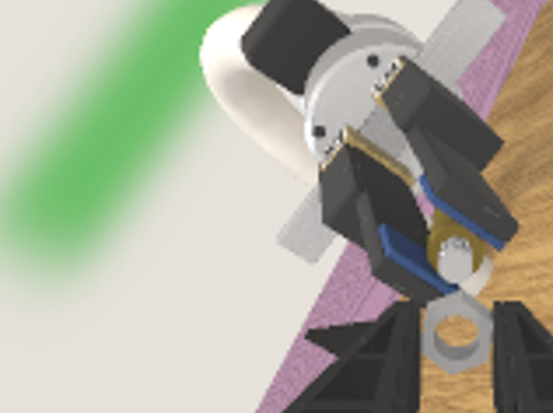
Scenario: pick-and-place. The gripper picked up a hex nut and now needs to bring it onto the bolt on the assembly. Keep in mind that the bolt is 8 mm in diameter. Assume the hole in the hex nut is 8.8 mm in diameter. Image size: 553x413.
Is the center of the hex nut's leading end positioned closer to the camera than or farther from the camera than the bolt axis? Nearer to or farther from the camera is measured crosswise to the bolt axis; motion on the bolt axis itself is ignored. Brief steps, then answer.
Leading end at (457, 325), bolt at (455, 267)
Gap along the axis ≈ 22.8 mm
Pushed straight on, it lands at (458, 289)
Its miss has a component of 22.1 px farther from the camera
Scale that way ≈ 4.3 px/mm
Offset = 22.1 / 4.3 = 5.1 mm
=> farther
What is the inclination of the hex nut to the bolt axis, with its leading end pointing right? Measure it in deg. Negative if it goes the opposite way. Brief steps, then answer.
Leading end at (457, 325)
10 mm back along its center line: (456, 344)
If it were straight, that would be at (457, 344)
The difference has a component of 1.3 px left
At about 5.51 px/mm, that's 1.3 / 5.51 = 0.2 mm
Its rear end leans asin(0.2 / 10) = 1° that way, so its leading end points right
=> 1
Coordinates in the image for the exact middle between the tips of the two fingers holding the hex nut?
(457, 342)
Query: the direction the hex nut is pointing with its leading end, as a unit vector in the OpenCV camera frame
[0.02, -0.14, 0.99]
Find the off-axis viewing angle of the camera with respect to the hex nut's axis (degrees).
20
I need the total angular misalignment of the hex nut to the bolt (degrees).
1
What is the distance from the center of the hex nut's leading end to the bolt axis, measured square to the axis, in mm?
5.2
